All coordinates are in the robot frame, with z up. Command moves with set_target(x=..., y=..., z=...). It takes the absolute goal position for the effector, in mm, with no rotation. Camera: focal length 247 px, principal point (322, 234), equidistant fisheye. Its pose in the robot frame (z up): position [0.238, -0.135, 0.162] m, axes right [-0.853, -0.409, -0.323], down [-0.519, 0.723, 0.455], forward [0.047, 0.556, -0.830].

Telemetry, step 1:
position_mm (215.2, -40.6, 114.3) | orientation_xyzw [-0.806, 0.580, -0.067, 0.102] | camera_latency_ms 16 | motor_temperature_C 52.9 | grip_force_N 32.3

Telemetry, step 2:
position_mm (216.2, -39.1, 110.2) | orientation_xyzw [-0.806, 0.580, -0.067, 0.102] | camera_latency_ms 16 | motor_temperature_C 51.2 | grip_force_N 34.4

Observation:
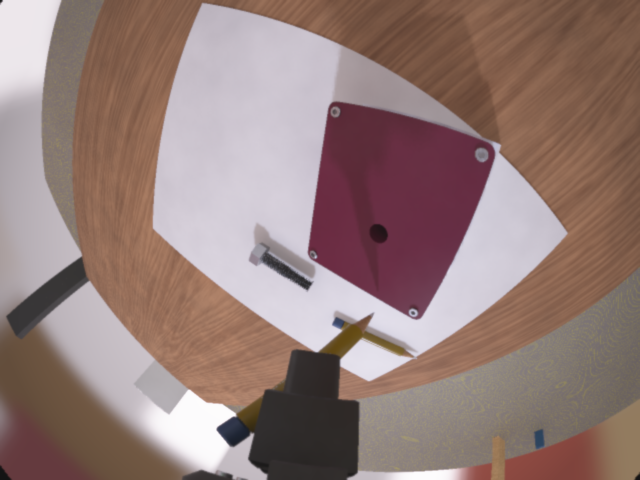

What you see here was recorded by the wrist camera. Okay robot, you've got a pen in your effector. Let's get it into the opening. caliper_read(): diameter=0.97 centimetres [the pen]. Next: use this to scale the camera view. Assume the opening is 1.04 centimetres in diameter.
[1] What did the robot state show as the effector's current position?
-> (216.2, -39.1, 110.2)
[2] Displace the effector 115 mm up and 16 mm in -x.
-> set_target(x=200.2, y=-39.1, z=225.2)
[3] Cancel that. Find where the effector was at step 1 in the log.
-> (215.2, -40.6, 114.3)
